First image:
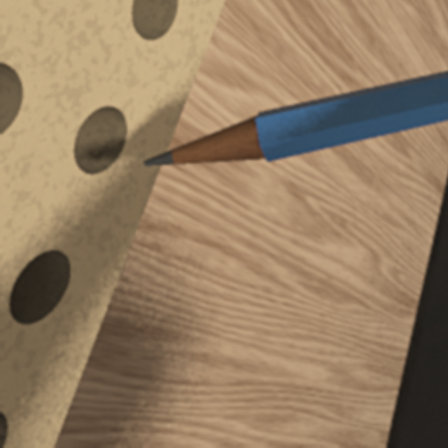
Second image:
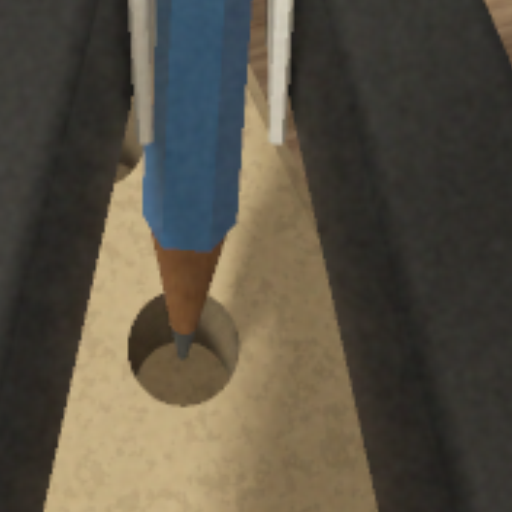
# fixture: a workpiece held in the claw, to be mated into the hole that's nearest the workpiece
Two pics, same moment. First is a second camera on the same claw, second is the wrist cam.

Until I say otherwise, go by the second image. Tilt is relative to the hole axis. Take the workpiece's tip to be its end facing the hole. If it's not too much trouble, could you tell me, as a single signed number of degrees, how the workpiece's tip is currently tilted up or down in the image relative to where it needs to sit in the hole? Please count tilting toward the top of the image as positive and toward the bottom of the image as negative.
-32°
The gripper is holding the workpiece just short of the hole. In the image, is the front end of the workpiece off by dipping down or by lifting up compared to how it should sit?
down
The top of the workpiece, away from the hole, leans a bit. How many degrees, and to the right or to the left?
2° to the right
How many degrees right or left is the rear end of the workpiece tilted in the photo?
2° right.
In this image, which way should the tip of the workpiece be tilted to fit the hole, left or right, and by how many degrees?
Right, 2 degrees
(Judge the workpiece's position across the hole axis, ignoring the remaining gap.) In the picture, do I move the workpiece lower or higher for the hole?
Move it higher in the picture.
